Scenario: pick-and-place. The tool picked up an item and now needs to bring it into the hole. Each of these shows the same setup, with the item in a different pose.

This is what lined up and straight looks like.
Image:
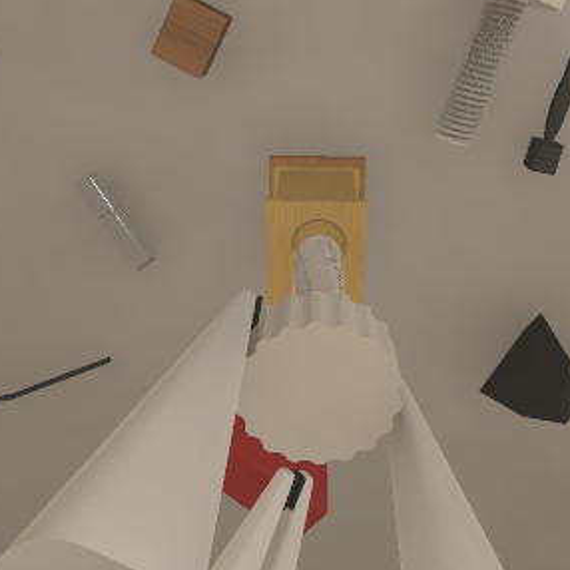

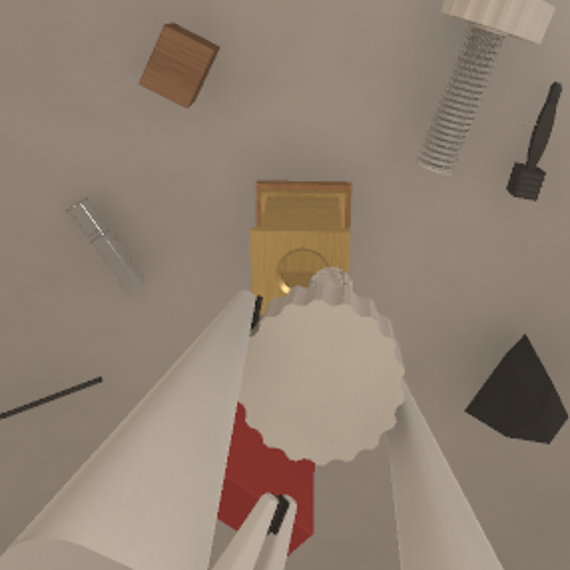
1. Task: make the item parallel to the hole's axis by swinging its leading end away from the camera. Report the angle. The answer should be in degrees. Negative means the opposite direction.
-12

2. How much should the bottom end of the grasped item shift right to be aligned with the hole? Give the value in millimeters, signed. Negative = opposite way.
-12.6
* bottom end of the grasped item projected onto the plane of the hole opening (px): (330, 274)
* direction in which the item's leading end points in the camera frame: [0.06, -0.07, 1.00]
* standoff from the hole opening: 13.0 mm

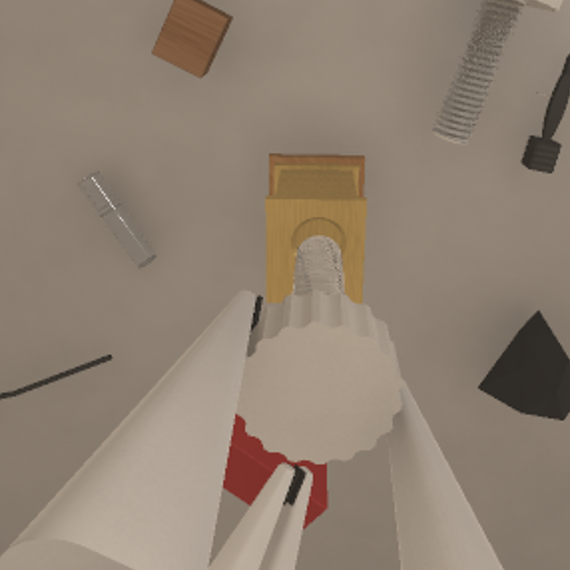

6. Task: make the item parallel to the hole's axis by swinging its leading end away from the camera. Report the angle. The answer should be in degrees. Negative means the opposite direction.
0

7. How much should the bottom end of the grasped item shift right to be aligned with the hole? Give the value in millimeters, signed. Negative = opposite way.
-0.1
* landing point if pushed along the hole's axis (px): (319, 242)
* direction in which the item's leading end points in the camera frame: [0.00, -0.29, 0.96]
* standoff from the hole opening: 12.7 mm

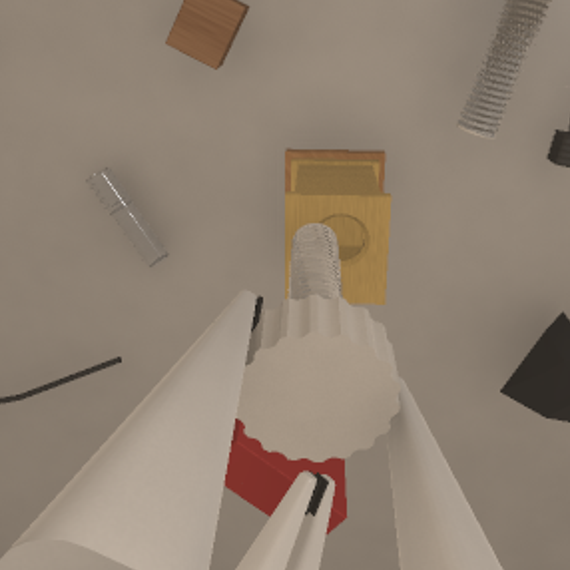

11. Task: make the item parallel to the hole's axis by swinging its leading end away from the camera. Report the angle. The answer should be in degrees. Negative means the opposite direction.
+5

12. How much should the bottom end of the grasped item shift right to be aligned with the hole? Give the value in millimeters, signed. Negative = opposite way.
+11.1
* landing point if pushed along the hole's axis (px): (314, 239)
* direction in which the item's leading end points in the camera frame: [-0.01, -0.37, 0.93]
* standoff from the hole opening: 3.4 mm

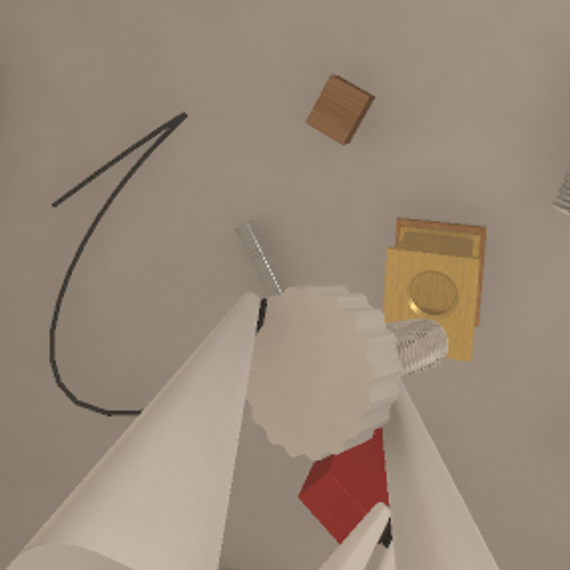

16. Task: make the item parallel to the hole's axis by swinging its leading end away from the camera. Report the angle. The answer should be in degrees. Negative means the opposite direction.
-11

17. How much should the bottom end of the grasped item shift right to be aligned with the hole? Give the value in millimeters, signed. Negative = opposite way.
-2.6
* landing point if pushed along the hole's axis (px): (435, 304)
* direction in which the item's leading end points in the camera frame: [0.57, 0.17, 0.80]

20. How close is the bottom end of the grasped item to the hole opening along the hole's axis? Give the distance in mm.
Unclear at this size: roughly 25 to 55 mm. A closer look would help.
